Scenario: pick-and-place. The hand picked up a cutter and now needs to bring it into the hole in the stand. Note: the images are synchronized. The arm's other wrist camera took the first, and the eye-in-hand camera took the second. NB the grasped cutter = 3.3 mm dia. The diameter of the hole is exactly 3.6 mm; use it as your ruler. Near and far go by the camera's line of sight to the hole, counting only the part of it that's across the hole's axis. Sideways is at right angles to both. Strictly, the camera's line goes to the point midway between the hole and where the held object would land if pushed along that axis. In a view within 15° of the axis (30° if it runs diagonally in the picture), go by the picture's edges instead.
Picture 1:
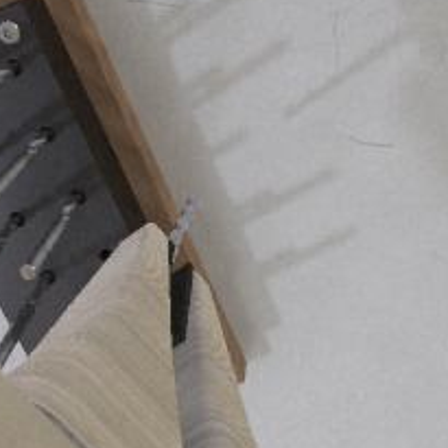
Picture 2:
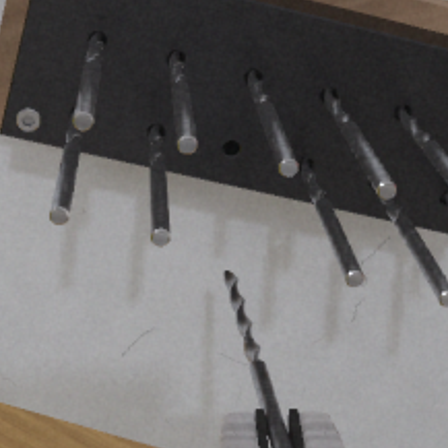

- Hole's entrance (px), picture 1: (106, 256)
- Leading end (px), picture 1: (196, 198)
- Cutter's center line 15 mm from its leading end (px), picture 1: (185, 219)
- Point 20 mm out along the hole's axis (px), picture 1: (90, 290)
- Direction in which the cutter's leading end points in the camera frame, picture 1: [0.11, -0.40, 0.91]
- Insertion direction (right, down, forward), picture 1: [0.05, -0.42, 0.90]
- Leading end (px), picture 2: (230, 274)
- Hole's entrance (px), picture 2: (231, 149)
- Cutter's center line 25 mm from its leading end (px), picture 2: (250, 341)
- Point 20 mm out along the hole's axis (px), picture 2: (242, 191)
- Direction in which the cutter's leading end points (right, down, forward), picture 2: [-0.10, -0.23, 0.97]
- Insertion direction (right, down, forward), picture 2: [-0.05, -0.26, 0.96]
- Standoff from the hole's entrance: 3 mm
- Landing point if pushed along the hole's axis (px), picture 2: (228, 268)
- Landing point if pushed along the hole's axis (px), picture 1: (197, 194)
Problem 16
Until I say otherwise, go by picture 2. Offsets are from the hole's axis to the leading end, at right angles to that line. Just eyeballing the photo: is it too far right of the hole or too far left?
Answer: It's too far left.
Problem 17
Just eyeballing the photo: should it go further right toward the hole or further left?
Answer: It should go further right.
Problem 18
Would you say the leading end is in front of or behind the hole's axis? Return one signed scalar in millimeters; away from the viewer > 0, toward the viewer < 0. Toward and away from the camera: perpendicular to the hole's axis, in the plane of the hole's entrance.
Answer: 29
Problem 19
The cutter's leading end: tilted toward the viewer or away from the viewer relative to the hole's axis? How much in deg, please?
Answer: 1.3° away
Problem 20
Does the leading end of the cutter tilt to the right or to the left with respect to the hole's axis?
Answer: Left
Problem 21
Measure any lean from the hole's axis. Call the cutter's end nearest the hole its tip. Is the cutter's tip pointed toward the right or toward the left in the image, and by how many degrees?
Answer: Toward the left, 3.4°
